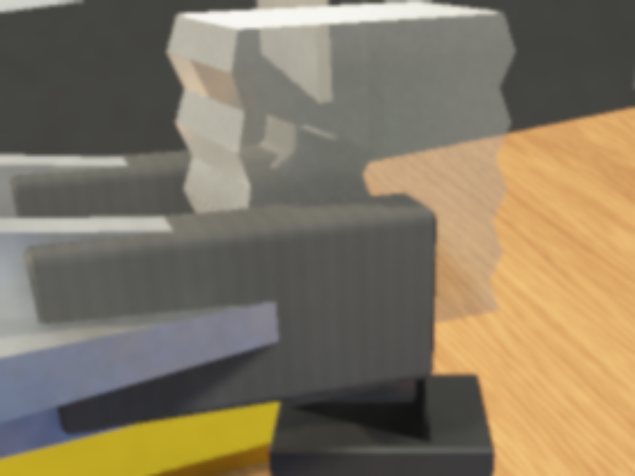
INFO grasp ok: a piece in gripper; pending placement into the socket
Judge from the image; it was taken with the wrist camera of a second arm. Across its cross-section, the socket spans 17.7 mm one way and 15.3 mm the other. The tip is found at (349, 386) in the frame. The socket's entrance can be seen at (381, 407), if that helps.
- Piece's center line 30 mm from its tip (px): (340, 84)
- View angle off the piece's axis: 66 degrees
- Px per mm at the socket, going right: 9.0
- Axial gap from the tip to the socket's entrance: 2.4 mm
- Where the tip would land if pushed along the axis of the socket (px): (350, 407)
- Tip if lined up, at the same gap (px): (381, 387)
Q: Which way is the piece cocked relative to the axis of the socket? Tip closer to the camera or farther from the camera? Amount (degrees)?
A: Farther, 1 degree
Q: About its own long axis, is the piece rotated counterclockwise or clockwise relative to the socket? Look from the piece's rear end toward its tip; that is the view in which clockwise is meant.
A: Counterclockwise
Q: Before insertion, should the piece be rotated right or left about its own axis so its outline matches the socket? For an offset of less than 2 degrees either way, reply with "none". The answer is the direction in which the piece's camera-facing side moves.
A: Left
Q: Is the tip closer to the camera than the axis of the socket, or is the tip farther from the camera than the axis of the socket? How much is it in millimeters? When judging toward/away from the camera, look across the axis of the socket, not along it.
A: Farther, 0.2 mm
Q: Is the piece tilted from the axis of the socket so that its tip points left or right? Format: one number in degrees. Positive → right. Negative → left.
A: 1
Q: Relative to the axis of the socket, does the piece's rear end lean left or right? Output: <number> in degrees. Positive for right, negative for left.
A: -1
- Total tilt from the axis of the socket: 1 degree
